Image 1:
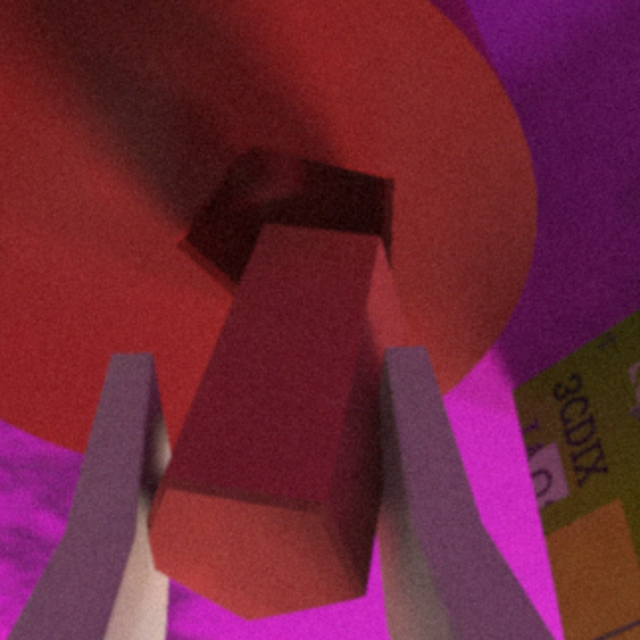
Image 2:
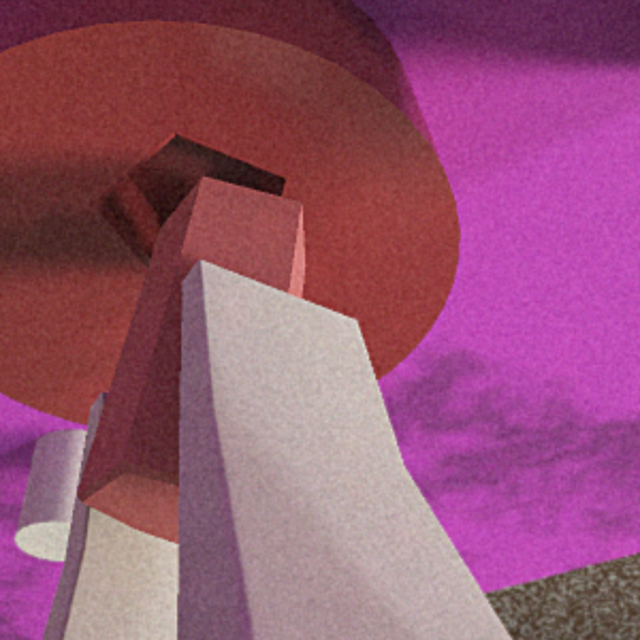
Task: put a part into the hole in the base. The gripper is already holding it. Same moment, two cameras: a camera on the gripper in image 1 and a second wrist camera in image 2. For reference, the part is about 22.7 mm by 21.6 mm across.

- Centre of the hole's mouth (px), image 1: (293, 239)
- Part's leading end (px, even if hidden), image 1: (320, 290)
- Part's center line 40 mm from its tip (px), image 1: (248, 546)
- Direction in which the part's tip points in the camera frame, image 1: [0.20, -0.55, 0.81]
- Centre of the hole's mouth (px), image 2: (194, 215)
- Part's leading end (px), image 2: (238, 228)
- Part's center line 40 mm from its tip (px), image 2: (180, 499)
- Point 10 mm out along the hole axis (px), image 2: (191, 261)
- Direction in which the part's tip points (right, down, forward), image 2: [0.17, -0.74, 0.65]
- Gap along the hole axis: 3 mm
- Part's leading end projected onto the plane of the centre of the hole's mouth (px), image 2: (238, 214)
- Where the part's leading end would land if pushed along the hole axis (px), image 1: (319, 273)
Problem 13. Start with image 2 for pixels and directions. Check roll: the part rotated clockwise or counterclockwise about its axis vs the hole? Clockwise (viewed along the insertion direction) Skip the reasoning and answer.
Counterclockwise
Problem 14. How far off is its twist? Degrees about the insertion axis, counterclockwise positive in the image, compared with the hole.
+15
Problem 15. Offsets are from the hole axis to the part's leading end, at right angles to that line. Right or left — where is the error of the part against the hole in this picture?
Right
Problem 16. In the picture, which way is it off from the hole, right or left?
right
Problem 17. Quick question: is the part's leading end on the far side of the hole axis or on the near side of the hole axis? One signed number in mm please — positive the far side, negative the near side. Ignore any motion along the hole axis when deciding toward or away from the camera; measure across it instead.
0
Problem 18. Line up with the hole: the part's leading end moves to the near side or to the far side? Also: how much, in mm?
0 mm
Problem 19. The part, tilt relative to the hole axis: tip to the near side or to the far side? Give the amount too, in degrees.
Near side, 7°
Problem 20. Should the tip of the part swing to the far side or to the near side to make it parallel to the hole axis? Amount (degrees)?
Far side, 7°
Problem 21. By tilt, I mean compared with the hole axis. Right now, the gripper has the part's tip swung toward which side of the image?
Right
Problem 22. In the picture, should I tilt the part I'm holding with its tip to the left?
Yes
